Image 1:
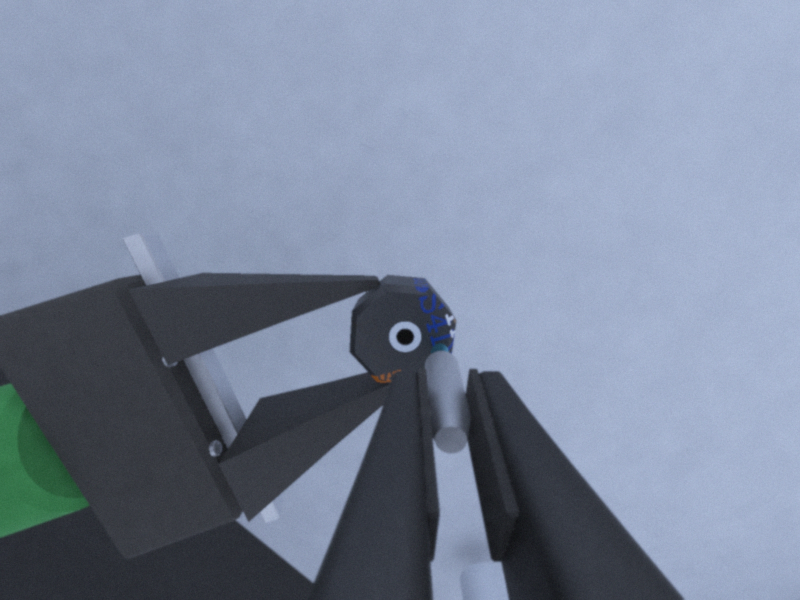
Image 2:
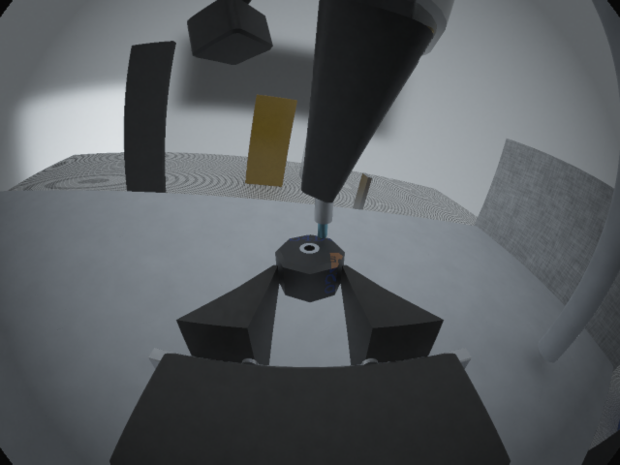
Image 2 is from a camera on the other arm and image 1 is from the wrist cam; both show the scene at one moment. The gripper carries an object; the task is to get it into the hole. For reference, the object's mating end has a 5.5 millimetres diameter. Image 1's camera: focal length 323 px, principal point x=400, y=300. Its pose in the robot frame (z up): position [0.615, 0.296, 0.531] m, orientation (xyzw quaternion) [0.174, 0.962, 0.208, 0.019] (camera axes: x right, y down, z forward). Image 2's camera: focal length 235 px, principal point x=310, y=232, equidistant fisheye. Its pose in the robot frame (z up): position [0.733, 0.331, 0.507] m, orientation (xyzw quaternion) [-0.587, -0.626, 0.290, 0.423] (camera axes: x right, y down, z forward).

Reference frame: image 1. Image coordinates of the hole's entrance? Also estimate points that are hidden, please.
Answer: x=405, y=336

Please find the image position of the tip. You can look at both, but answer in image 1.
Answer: x=439, y=350

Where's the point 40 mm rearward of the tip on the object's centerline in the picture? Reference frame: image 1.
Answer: x=450, y=432

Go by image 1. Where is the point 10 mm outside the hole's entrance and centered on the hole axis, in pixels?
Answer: x=405, y=348

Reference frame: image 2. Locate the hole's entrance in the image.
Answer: x=309, y=248

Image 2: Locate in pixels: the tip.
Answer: x=322, y=236

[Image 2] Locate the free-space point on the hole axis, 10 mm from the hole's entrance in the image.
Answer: x=309, y=231

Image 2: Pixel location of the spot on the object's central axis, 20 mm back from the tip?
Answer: x=324, y=204

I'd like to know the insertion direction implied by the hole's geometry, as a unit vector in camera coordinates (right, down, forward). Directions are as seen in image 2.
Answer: [0.00, 0.88, 0.47]

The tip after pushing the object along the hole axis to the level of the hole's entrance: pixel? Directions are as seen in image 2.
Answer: x=322, y=239

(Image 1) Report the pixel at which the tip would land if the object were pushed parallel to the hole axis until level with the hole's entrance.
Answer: x=439, y=348

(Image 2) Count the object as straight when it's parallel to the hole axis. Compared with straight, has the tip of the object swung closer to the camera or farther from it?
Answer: farther

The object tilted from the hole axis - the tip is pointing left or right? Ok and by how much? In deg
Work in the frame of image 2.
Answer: left, 1.4°

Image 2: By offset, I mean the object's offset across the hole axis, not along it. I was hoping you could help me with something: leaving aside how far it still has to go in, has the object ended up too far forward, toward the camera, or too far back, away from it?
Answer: back

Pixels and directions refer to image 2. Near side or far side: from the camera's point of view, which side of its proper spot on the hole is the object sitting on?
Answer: Far side

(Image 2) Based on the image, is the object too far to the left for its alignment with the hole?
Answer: No

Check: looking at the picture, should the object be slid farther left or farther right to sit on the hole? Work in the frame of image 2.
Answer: Farther left

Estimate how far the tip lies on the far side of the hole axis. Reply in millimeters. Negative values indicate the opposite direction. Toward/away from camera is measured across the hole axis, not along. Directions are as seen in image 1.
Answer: 6.0

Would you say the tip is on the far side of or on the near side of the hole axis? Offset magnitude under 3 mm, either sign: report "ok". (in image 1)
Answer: far side

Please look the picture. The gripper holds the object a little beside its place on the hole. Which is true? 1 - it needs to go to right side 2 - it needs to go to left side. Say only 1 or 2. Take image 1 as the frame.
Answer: 2

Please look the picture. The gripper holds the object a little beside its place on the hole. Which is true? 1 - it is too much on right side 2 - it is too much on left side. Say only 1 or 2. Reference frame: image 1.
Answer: 1
